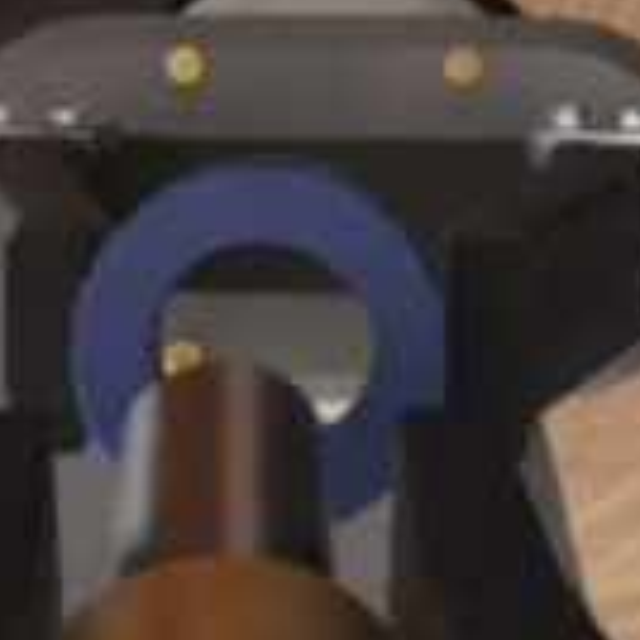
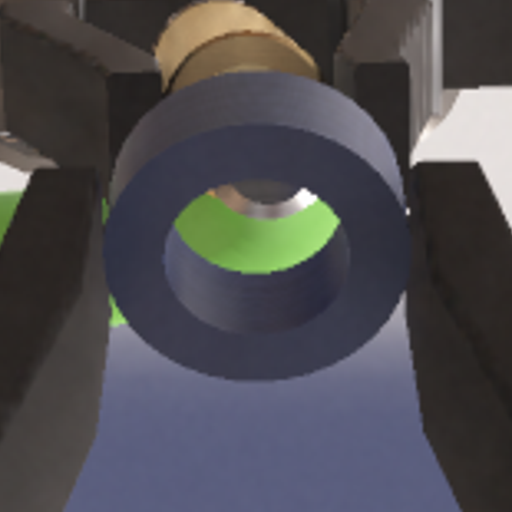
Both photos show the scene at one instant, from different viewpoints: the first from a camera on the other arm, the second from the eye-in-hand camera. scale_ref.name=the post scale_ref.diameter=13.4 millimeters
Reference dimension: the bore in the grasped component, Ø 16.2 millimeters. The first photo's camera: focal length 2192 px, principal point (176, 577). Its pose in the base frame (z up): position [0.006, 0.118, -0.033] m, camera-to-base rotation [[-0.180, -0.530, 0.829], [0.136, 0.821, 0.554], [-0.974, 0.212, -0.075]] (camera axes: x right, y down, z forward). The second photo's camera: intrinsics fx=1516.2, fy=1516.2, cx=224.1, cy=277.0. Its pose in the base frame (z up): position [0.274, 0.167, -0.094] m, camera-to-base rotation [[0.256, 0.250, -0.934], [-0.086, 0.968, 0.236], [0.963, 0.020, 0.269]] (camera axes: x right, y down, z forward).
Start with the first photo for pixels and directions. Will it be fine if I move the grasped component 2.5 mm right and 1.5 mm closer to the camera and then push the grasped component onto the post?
Not yet. That move goes the wrong way. Swing the grasped component's tail end 4° left and 20° closer to the camera, pivoting on its leading end. Move the grasped component 2.5 mm left and 1.5 mm closer to the camera. Then push it straight on.

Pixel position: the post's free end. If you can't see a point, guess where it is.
(223, 435)

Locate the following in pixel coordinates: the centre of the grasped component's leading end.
(259, 357)

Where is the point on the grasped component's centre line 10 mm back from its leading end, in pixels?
(267, 337)

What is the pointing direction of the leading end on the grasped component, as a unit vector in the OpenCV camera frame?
[-0.10, 0.24, -0.96]

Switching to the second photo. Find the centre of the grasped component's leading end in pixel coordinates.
(256, 200)

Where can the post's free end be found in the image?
(269, 159)

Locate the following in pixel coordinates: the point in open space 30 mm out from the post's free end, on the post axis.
(303, 219)

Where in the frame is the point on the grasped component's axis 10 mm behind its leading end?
(256, 259)

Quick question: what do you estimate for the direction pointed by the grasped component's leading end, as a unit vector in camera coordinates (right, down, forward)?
[0.01, -0.56, 0.83]

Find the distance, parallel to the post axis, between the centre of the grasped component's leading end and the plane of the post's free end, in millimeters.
13.4 mm

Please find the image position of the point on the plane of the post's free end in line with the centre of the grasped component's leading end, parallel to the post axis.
(245, 174)

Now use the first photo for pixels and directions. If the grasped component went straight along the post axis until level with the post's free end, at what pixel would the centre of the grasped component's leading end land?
(262, 454)
